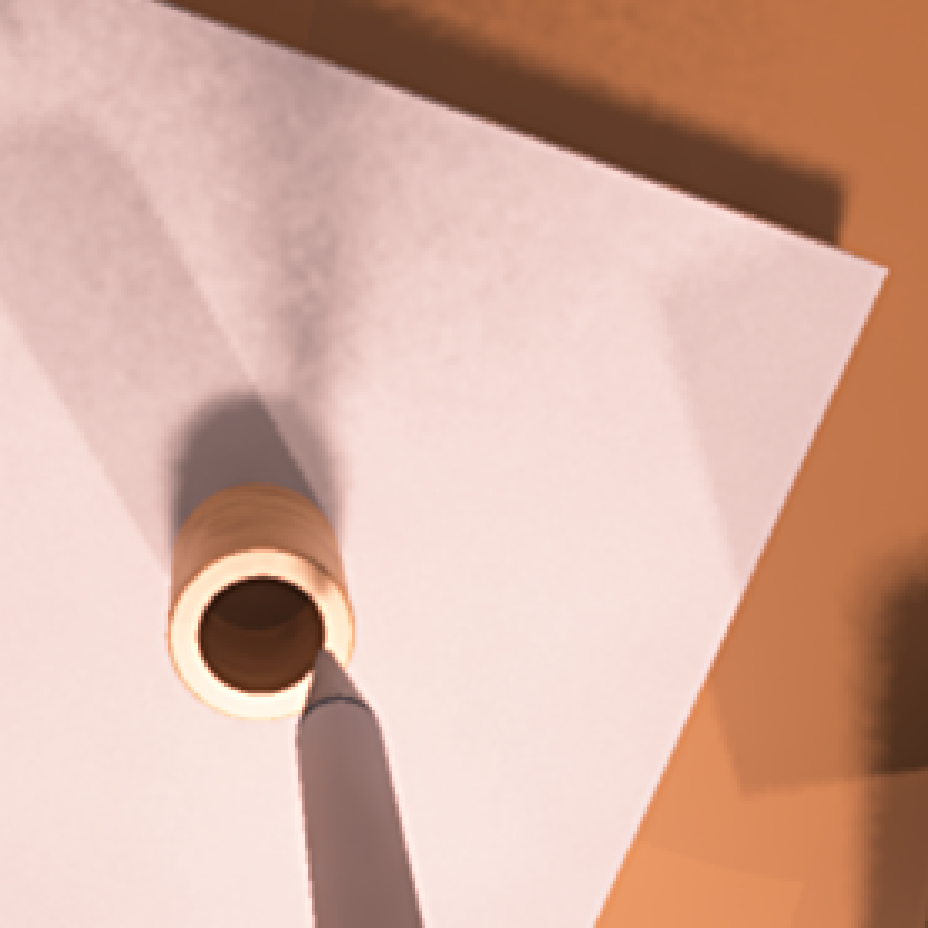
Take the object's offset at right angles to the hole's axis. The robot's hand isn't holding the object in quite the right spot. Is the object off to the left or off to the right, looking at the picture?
It's off to the right.

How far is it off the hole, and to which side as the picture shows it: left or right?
5 mm to the right
